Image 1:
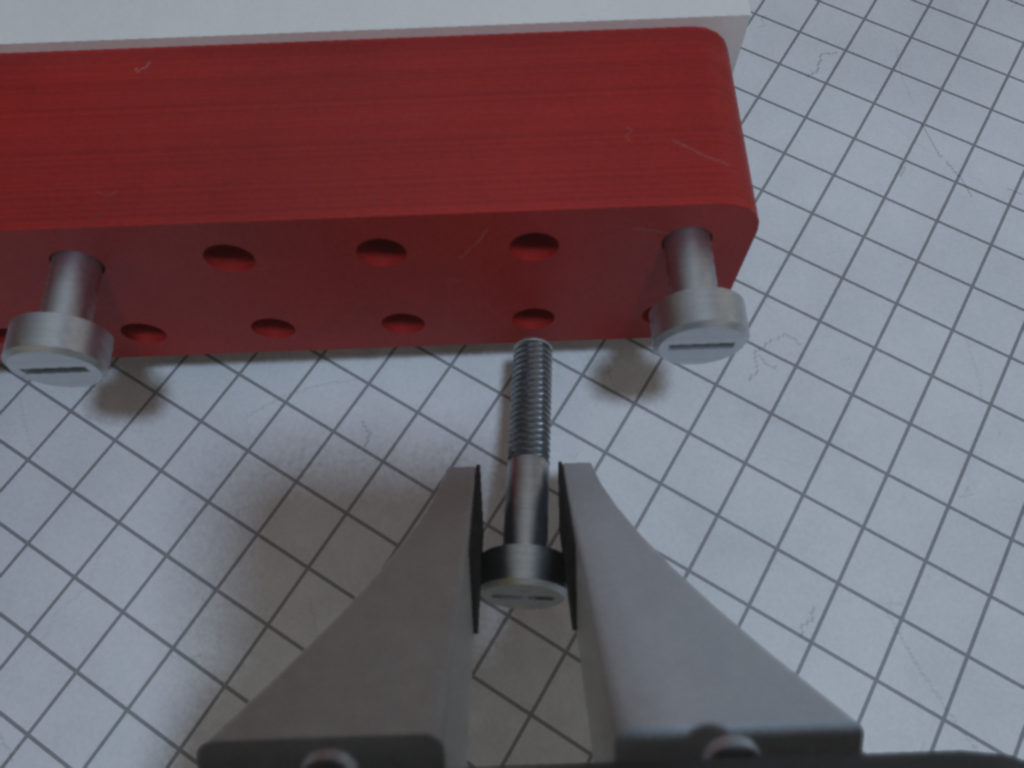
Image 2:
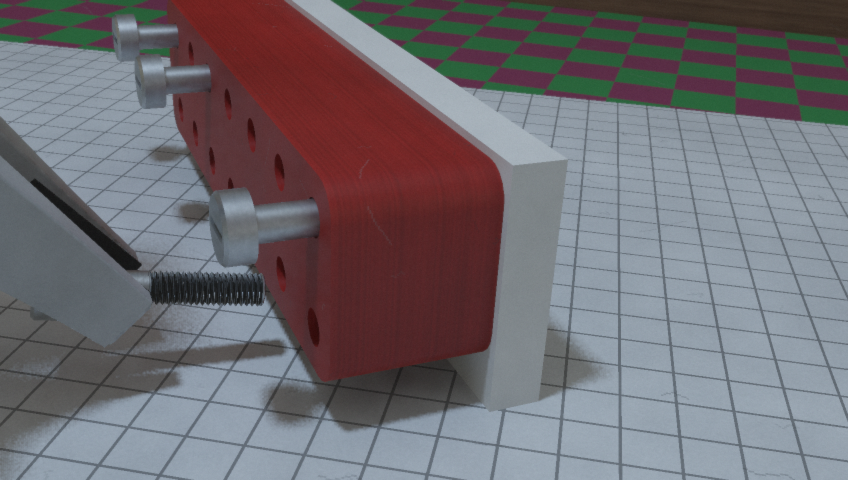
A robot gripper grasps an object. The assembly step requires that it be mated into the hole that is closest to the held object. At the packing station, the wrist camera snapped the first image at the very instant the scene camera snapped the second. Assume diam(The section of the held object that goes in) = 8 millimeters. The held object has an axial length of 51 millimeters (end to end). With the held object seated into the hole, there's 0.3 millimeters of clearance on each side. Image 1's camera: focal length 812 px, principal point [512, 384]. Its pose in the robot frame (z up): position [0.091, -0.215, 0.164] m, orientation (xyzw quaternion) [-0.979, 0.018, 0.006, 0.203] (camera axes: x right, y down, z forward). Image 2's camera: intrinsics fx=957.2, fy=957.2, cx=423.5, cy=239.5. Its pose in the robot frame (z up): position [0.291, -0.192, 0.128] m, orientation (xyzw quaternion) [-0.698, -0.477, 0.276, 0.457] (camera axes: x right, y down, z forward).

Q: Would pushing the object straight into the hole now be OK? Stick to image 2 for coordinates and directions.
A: No. Swing the object's back end 9° down in the image, pivoting on its tip. Shift the object 3 mm up in the image and 2 mm closer to the camera. Then guide it straight in.

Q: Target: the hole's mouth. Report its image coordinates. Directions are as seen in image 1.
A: [533, 318]

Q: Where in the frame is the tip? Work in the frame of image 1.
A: [533, 347]

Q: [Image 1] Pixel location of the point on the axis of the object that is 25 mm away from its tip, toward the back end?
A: [528, 460]

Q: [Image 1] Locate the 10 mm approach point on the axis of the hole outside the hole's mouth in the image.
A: [535, 364]

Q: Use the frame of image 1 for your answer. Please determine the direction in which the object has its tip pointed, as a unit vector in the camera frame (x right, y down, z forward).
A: [0.05, -0.85, 0.53]

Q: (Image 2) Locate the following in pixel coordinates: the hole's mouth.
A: [281, 274]

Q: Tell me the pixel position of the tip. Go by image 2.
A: [262, 289]

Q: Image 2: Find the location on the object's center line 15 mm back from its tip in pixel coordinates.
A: [197, 288]

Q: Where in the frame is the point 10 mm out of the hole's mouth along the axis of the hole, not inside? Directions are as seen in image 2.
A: [239, 280]

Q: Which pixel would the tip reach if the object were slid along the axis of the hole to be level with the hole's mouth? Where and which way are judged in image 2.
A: [281, 286]

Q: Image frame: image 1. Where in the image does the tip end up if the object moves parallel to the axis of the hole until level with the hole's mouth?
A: [532, 327]
